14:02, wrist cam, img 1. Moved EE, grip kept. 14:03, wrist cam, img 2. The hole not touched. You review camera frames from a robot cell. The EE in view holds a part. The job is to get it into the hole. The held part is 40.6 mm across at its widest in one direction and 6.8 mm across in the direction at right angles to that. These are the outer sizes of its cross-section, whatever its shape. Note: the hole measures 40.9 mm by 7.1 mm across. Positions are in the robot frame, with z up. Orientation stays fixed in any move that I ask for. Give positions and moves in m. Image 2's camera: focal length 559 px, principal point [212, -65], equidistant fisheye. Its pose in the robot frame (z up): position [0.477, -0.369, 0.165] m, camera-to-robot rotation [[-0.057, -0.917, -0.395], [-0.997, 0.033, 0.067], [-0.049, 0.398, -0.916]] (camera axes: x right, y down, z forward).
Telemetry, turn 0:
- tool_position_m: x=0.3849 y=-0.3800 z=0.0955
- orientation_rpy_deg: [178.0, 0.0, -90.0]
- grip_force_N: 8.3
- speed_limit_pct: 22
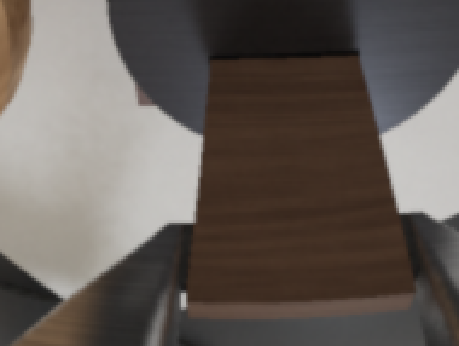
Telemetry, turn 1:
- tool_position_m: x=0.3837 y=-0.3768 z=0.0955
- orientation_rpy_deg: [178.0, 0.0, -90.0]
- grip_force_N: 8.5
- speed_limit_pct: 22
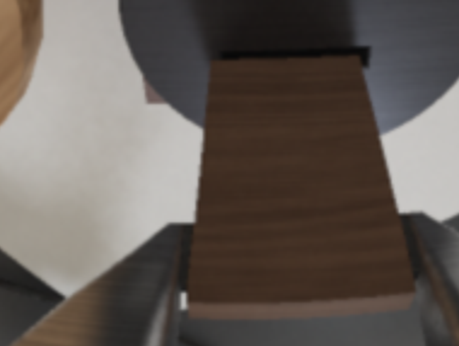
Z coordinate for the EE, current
0.0955

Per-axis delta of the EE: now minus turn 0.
x=-0.0012 y=0.0032 z=0.0000
